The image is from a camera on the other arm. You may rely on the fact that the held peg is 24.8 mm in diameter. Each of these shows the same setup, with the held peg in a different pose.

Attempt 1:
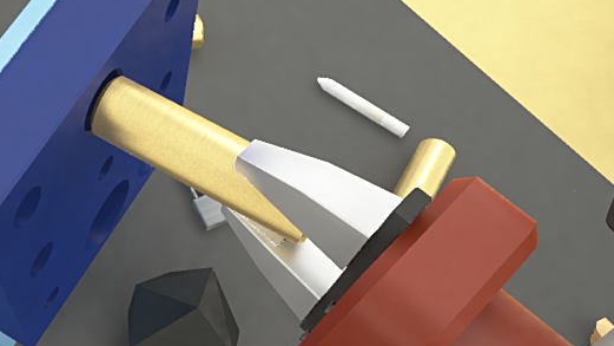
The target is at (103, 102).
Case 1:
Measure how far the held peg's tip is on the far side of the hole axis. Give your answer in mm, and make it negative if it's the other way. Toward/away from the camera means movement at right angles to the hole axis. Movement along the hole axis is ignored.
+0.4
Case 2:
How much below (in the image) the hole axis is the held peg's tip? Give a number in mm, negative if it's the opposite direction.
+0.2
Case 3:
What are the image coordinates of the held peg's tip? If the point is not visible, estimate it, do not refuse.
(104, 103)
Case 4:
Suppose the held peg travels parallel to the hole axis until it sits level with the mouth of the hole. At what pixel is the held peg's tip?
(103, 103)

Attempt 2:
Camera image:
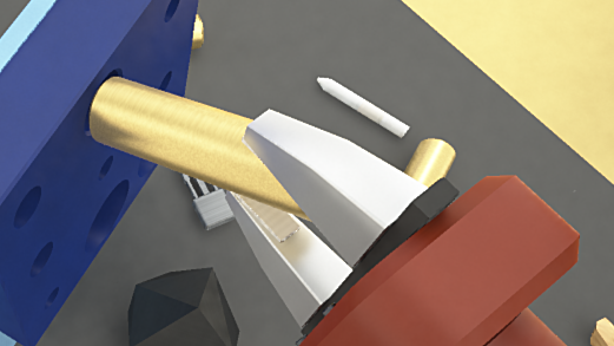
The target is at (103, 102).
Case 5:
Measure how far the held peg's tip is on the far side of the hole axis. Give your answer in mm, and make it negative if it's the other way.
-10.9
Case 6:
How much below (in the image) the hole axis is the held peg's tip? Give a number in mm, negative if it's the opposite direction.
+1.8
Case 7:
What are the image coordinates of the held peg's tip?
(104, 108)
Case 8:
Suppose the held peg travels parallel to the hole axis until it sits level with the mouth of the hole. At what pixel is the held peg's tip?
(93, 102)

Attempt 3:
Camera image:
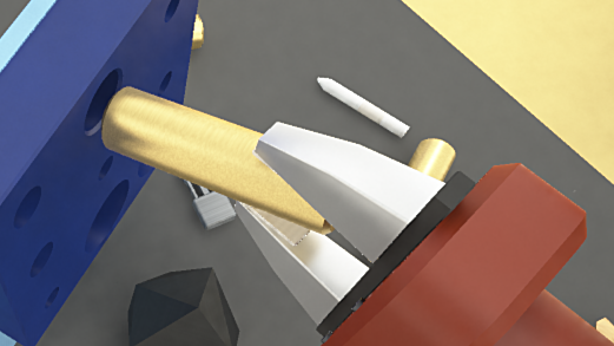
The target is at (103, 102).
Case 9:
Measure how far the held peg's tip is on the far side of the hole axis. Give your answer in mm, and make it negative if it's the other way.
-1.3
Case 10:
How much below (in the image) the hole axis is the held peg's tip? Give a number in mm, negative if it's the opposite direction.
+2.6
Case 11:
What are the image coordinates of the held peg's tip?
(115, 116)
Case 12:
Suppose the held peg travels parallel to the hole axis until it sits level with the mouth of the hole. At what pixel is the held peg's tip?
(99, 108)

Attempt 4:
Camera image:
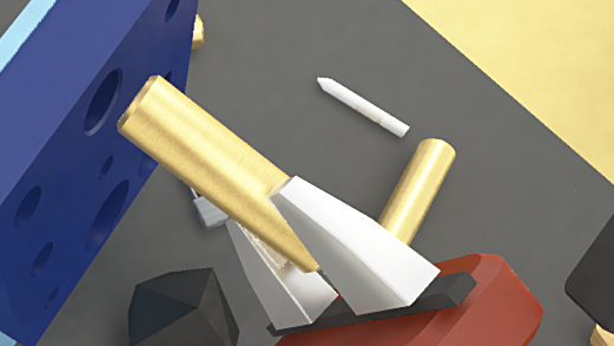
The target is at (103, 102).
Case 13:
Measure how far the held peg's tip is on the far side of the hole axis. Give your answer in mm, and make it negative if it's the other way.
-15.7
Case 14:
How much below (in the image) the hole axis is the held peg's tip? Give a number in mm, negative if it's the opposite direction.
-5.8
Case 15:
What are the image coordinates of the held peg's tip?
(133, 100)
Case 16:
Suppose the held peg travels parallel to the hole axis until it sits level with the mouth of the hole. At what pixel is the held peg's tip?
(99, 82)

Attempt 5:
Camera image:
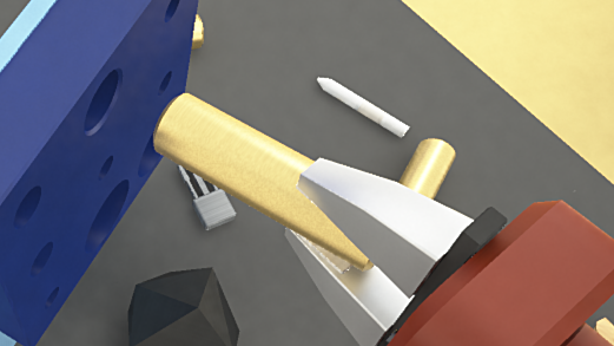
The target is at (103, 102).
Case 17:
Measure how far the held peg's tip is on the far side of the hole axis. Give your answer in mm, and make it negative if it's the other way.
+2.5
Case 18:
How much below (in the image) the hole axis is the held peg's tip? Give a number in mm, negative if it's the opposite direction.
-5.4
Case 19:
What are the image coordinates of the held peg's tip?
(168, 120)
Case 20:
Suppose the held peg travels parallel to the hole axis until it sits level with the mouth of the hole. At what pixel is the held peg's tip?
(111, 90)

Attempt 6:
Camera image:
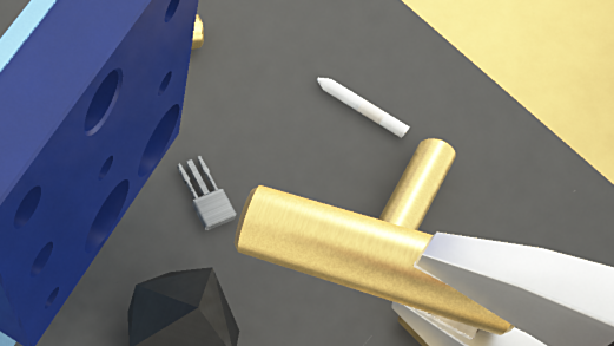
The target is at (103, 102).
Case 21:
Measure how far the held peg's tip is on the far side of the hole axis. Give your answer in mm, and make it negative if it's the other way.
-13.9
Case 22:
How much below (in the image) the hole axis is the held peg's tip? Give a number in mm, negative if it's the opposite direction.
+12.5
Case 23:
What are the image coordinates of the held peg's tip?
(244, 217)
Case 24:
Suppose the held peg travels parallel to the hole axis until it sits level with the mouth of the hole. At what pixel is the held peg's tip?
(78, 126)

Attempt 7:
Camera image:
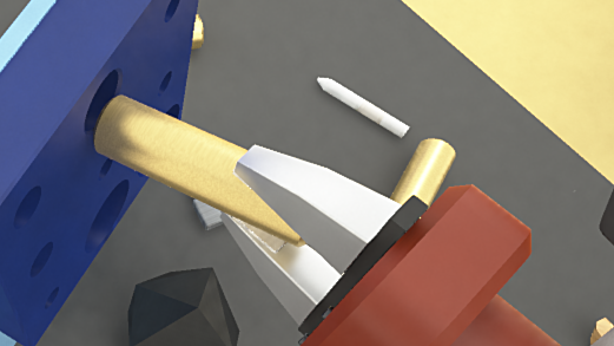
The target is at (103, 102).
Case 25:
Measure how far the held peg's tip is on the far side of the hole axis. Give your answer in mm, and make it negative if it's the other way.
+11.5
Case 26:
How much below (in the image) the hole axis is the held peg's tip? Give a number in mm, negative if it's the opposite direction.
+6.3
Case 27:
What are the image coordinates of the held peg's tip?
(107, 122)
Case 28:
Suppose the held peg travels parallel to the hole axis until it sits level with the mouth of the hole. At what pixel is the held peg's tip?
(104, 121)

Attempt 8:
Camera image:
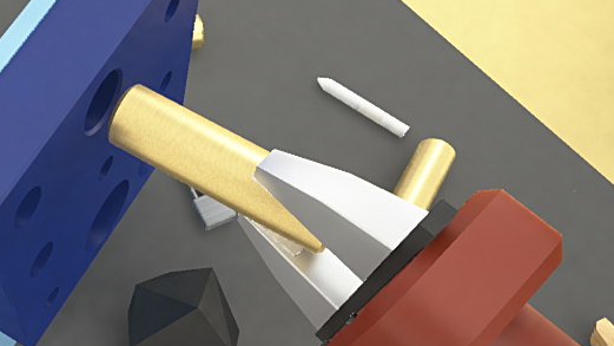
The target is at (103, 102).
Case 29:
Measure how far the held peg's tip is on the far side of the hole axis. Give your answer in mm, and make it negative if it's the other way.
0.0
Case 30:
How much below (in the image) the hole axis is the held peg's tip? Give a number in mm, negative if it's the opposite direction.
0.0
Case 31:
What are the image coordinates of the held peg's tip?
(121, 111)
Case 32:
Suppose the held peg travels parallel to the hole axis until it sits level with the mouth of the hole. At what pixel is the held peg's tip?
(103, 102)
